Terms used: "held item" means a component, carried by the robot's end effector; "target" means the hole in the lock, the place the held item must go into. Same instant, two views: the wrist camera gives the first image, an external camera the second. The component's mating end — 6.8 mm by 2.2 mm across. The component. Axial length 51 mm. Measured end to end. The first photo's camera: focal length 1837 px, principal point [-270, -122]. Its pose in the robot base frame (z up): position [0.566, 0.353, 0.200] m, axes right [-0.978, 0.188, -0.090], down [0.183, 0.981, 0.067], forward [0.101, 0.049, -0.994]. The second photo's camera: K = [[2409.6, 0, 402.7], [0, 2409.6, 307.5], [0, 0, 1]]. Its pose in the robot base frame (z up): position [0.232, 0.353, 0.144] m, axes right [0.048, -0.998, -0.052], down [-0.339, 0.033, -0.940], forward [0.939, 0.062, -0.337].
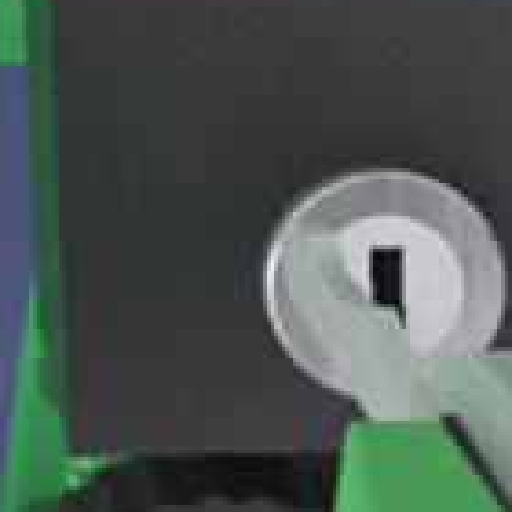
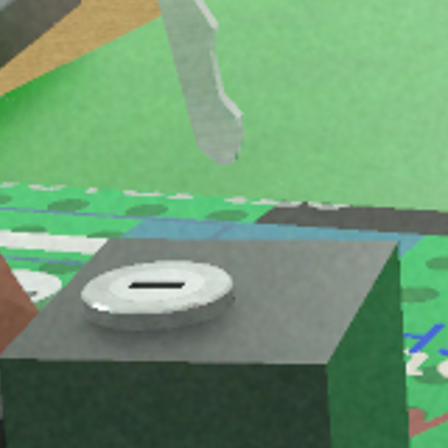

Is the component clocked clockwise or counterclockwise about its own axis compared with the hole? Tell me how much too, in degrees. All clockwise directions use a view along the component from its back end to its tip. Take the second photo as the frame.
4 degrees clockwise
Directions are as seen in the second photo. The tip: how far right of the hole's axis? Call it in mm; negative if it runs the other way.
+10.9
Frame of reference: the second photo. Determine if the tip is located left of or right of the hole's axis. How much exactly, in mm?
10.9 mm right
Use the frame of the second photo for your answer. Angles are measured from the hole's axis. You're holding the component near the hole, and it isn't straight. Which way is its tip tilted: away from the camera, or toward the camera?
away
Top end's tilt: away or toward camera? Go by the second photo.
toward
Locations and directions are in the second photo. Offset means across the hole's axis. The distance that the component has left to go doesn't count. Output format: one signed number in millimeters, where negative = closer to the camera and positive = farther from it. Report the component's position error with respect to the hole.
7.7
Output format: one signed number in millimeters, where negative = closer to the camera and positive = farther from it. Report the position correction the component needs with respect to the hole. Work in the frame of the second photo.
-7.7
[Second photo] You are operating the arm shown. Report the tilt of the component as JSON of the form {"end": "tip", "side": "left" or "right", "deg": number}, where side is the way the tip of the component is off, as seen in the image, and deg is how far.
{"end": "tip", "side": "right", "deg": 10}
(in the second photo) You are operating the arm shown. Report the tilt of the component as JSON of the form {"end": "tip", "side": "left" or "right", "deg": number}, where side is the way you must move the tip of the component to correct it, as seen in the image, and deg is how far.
{"end": "tip", "side": "left", "deg": 10}
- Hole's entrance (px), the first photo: [387, 288]
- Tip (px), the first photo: [294, 241]
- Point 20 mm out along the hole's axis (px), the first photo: [457, 364]
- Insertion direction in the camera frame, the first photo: [0.09, -0.07, 0.99]
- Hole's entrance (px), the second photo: [157, 285]
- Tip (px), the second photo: [228, 161]
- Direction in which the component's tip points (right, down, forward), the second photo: [0.22, 0.90, 0.38]
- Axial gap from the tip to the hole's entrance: 14.0 mm
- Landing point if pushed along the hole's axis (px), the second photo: [236, 260]
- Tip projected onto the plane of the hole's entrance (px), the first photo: [259, 198]
